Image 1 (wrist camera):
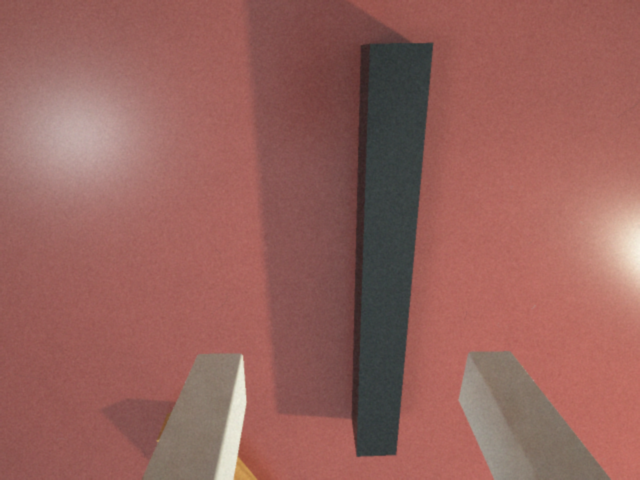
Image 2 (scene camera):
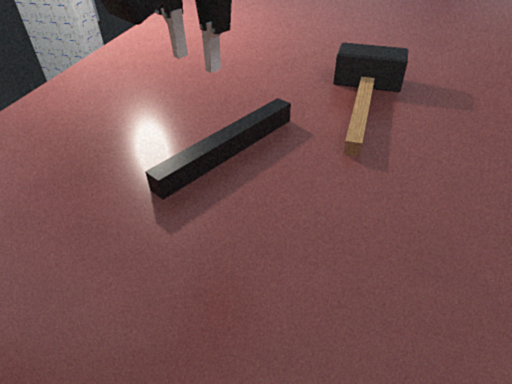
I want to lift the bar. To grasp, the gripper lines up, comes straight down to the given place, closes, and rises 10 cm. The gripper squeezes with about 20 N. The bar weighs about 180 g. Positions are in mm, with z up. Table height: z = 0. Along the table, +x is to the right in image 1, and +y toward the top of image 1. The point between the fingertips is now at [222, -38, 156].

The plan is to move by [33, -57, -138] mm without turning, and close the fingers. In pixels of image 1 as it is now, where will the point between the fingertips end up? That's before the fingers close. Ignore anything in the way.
[383, 280]

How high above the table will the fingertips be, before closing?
18 mm

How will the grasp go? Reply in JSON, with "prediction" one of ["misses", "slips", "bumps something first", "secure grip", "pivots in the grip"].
{"prediction": "secure grip"}

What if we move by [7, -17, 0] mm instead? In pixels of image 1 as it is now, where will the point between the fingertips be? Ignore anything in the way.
[384, 440]
